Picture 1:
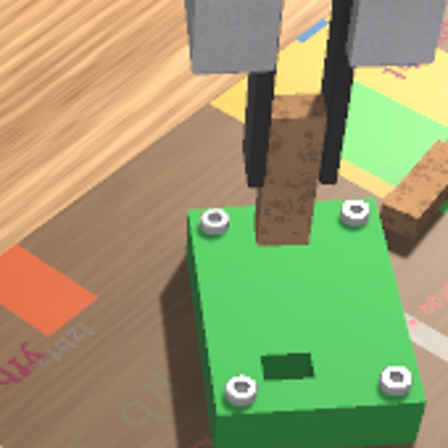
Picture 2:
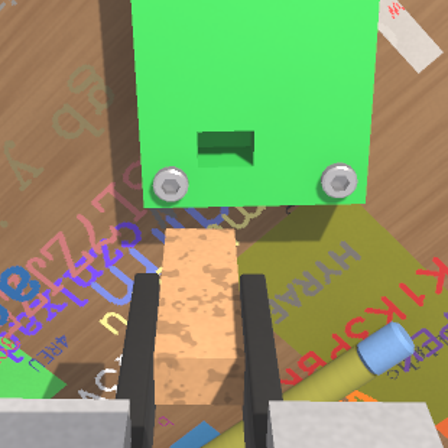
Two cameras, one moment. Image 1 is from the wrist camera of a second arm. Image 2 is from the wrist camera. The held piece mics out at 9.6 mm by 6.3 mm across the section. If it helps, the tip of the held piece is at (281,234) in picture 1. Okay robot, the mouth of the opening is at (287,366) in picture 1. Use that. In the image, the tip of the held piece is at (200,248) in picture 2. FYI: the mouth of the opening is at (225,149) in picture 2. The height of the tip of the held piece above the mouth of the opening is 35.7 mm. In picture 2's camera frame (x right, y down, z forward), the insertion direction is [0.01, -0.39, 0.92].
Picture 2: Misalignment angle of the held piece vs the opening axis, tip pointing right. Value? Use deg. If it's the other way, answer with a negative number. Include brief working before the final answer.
Tip at (200,248)
20 mm back along its center line: (199,336)
If it were straight, that would be at (199,336)
The difference has a component of 0.0 px right
At about 8.57 px/mm, that's 0.0 / 8.57 = 0.0 mm
Its back end leans asin(0.0 / 20) = 0° that way
Answer: 0
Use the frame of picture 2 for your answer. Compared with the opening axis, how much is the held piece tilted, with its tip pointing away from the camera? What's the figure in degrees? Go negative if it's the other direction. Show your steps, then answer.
Tip at (200,248)
20 mm back along its center line: (199,336)
If it were straight, that would be at (199,336)
The difference has a component of 0.0 px away from the camera
At about 7.03 px/mm, that's 0.0 / 7.03 = 0.0 mm
Its back end leans asin(0.0 / 20) = 0° that way
Answer: 0
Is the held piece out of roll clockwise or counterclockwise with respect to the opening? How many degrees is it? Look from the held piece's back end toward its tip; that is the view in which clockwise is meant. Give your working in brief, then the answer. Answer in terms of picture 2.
Across its tip, its midline runs from (166,247) to (233,248)
Matched to the opening, that would run from (166,248) to (233,247)
So it's rolled about 2° clockwise
Answer: clockwise, 2 deg
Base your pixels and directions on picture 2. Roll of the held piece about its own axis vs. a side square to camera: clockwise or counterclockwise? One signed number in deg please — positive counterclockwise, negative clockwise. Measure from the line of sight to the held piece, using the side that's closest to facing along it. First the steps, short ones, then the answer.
Across its tip, its midline runs from (166,247) to (233,248)
Square to the camera, that would run from (166,247) to (233,248)
So it's rolled about 0°
Answer: 0
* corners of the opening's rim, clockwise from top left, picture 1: (259,355), (310,352), (315,378), (264,381)
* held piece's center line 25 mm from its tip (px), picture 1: (294,119)
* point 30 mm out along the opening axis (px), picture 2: (231,228)
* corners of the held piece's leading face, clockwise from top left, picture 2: (166,228), (234,228), (233,267), (166,266)
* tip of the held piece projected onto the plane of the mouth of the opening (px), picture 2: (200,149)
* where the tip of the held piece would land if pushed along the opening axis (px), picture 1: (265,367)
